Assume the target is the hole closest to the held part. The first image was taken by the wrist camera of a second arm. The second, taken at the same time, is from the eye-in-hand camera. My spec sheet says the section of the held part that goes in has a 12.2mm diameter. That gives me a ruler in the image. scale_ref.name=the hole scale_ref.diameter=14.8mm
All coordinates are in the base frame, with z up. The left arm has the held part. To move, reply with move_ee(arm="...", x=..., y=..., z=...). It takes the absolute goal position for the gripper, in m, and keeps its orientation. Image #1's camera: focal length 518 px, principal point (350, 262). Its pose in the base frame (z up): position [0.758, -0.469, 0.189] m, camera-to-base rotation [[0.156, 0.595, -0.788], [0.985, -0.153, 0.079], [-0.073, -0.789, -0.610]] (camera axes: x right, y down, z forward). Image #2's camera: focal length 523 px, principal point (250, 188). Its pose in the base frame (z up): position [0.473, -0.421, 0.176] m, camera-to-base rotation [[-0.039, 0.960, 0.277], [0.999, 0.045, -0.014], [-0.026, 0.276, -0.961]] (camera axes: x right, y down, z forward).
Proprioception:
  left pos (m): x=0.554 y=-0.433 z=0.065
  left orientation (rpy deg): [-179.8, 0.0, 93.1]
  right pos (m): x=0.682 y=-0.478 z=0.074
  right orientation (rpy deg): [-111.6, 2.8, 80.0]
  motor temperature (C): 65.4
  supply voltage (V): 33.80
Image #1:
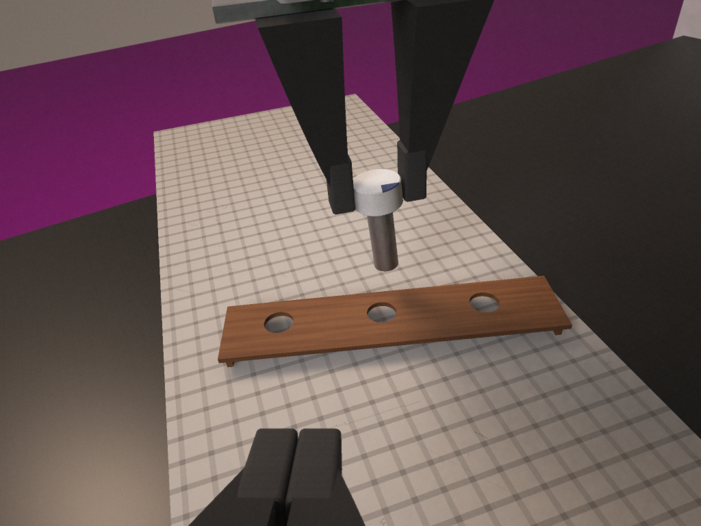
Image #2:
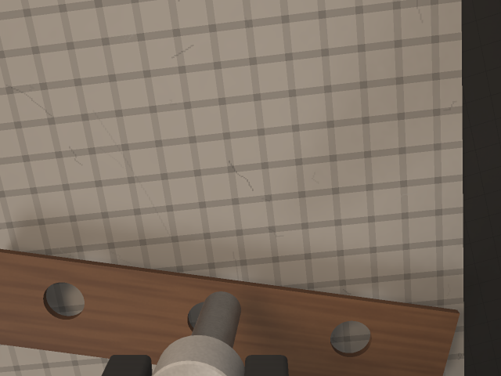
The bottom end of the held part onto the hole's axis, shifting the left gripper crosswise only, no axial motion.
move_ee(arm="left", x=0.569, y=-0.439, z=0.065)

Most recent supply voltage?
33.80 V
